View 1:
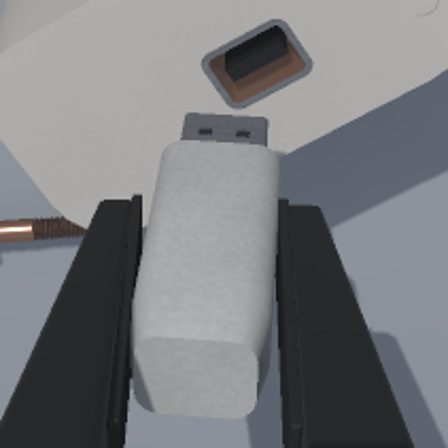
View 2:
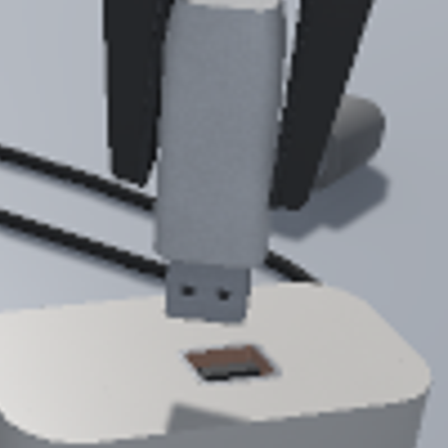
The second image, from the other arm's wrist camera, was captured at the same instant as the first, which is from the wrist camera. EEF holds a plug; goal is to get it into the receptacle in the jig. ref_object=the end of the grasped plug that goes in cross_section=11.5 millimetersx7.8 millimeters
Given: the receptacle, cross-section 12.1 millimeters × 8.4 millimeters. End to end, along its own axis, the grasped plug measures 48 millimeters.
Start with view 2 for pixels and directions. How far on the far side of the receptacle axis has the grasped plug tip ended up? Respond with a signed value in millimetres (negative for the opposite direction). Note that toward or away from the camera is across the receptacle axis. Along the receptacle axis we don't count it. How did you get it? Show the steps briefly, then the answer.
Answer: View 2: tip at (207, 309), receptacle at (230, 363)
View 1: tip at (226, 138), receptacle at (256, 64)
Let g be the gap along the axis, d the offset away from view 2's camera, and s the offset to the right in view 2
s ≈ -4.7 mm
In view 2 it looks 7.2 mm out along the axis: 0.86 g + 0.5 d = 7.2
In view 1 it looks 9.8 mm out along the axis: 0.49 g - 0.87 d + 0.04 s = 9.8
Solving: g = 11.3 mm, d = -5.1 mm
Final answer: -5.1
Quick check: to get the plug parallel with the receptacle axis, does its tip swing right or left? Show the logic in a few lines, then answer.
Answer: Tip at (207, 309)
30 mm back along its center line: (220, 116)
If it were straight, that would be at (239, 118)
The difference has a component of 18.4 px left
At about 7.35 px/mm, that's 18.4 / 7.35 = 2.5 mm
Its rear end leans asin(2.5 / 30) = 5° that way, so its tip points right
Final answer: left
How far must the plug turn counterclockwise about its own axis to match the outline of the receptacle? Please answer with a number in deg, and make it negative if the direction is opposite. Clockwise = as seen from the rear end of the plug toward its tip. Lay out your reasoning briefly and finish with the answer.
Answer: Across its tip, its midline runs from (167, 304) to (246, 313)
Matched to the receptacle, that would run from (170, 315) to (242, 302)
So it's rolled about 33° clockwise
Final answer: 33
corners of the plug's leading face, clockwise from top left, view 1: (185, 111), (268, 116), (266, 164), (184, 159)
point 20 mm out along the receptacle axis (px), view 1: (261, 140)
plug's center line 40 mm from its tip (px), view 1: (201, 331)
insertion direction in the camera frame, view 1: [0.01, -0.41, 0.91]
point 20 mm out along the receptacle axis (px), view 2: (251, 245)
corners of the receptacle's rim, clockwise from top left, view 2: (181, 353), (253, 345), (278, 374), (205, 383)
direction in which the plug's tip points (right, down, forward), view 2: [-0.04, 0.84, 0.54]
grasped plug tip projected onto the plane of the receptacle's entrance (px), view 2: (195, 375)
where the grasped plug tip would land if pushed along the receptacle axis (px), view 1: (224, 96)
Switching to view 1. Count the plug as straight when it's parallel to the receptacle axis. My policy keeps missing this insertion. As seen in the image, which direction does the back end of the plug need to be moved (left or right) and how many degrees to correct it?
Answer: Right, 5 degrees
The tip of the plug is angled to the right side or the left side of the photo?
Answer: It is angled to the right side.
